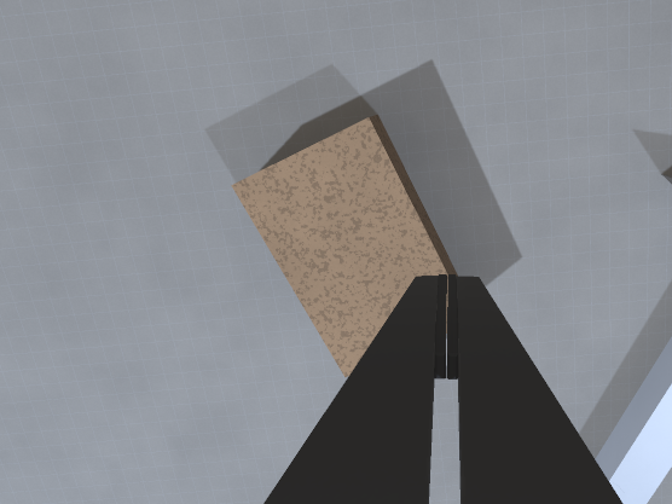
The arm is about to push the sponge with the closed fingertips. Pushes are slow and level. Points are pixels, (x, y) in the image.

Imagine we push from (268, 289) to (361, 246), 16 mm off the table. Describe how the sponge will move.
It slides along with almost no turn.
